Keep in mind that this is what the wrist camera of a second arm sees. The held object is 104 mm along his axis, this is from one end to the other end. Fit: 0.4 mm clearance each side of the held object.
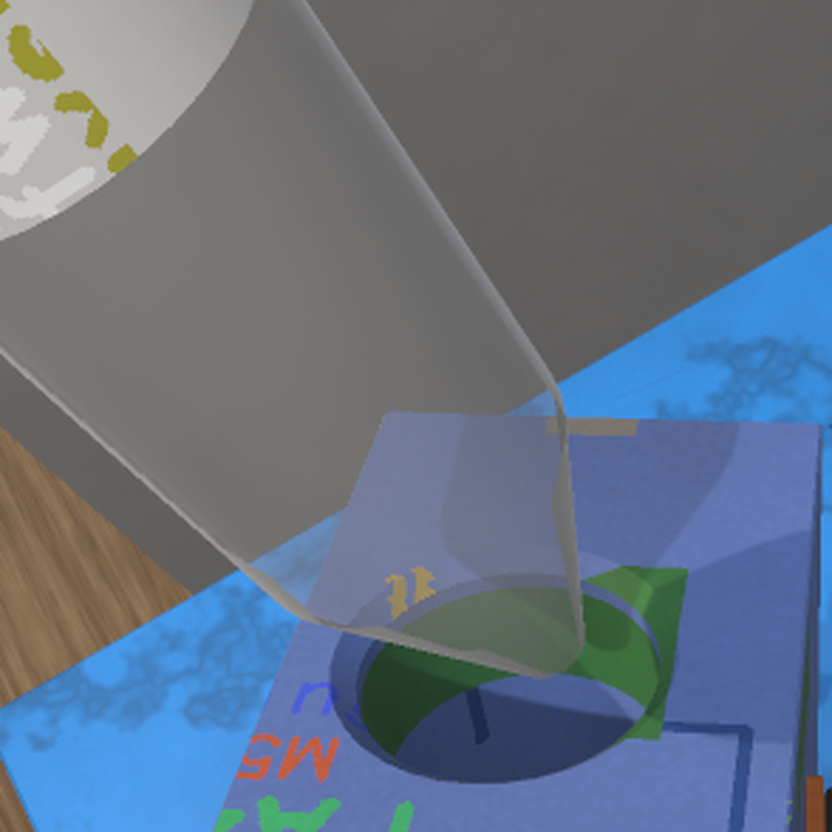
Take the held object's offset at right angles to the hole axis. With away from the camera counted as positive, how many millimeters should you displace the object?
1 mm
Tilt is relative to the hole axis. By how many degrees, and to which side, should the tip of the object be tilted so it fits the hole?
21° to the left
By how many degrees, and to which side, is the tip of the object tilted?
21° to the right
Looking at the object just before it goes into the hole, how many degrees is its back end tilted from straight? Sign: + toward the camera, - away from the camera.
+9°
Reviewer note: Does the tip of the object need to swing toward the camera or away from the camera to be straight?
The tip needs to swing 9° toward the camera.
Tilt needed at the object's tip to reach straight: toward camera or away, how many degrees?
Toward, 9°
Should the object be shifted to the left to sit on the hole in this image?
Yes
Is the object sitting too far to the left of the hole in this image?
No
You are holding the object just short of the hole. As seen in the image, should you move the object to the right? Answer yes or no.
No
